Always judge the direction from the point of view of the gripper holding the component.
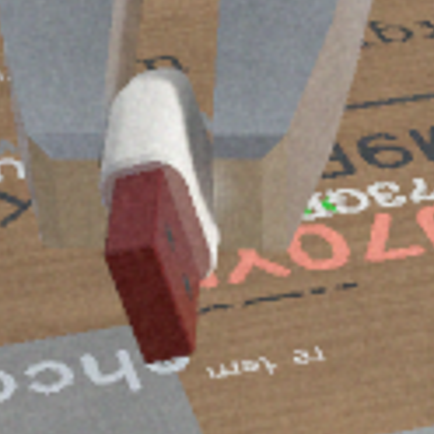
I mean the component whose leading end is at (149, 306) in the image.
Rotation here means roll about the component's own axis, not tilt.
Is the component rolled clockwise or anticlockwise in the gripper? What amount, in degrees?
15° clockwise
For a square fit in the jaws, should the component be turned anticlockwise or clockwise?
anticlockwise
